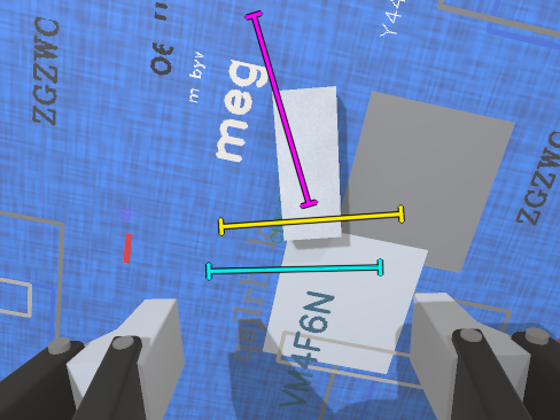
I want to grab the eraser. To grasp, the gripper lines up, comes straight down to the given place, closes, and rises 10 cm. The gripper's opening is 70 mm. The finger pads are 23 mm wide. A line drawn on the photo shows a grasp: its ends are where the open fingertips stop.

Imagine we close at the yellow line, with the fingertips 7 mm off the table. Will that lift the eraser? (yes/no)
yes
